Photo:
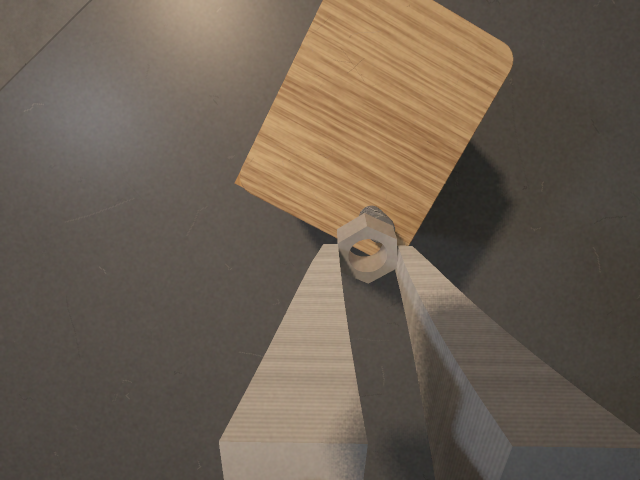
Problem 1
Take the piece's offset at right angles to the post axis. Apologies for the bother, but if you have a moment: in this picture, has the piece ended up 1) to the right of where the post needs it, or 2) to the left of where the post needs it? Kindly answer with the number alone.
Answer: 2
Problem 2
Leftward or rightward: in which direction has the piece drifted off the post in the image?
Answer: Leftward
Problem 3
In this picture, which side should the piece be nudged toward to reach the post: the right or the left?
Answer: It should be nudged toward the right.
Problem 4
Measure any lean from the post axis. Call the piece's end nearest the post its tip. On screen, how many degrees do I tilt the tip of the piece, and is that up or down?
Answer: 17.1°, down
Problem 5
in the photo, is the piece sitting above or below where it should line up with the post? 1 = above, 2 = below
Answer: 1
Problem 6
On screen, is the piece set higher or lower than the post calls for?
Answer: higher
